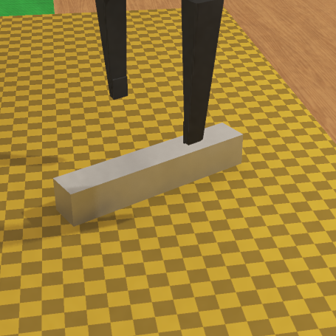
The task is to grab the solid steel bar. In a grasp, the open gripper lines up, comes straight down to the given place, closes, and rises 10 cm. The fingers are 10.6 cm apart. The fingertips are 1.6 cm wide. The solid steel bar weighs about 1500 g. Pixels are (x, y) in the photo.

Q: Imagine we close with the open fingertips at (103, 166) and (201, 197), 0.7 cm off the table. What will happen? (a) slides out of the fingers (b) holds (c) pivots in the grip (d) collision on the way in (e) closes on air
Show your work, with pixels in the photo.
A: Way in: clear.
The fingers overlap it by 2.5 cm from their tips.
Width at the pads: 4.1 cm
Once gripped, the pads press on it about 25° from head-on.
Weight: about 1500 g
Center of mass: (154, 170), 0.6 cm horizontally from the middle of where it's gripped
That's more twist than the pads can resist.
Answer: c
